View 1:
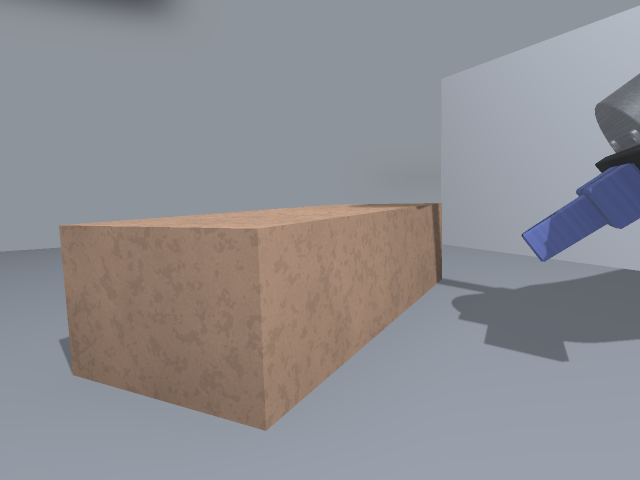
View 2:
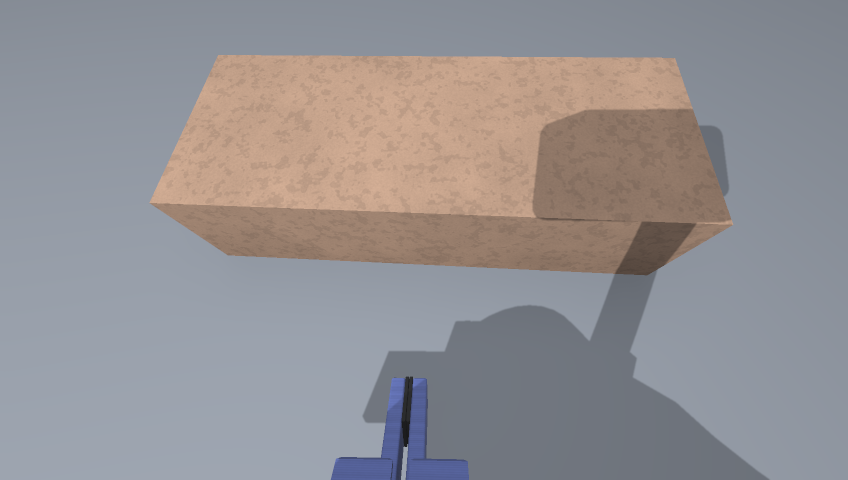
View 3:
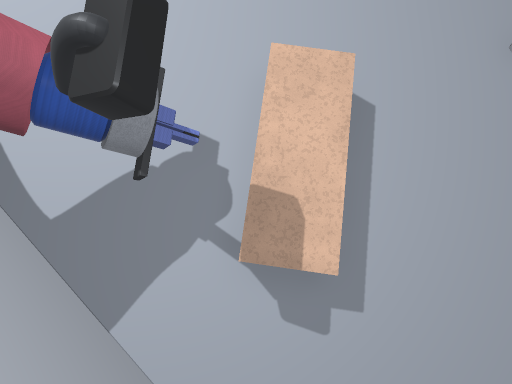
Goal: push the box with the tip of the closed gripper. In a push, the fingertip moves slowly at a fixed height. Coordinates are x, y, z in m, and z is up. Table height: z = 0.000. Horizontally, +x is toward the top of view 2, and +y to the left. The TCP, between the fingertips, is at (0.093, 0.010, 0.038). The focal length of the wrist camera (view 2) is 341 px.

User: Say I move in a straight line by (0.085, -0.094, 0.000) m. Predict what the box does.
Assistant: It slides, and turns counterclockwise by about 15° (seen from above).

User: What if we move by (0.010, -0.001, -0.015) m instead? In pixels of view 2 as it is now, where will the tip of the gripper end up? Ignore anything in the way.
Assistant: (416, 363)

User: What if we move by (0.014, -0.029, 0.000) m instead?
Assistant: (494, 346)

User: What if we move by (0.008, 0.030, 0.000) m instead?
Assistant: (325, 364)

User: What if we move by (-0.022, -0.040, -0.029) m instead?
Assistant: (521, 455)

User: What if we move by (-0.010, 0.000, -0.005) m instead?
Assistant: (409, 421)
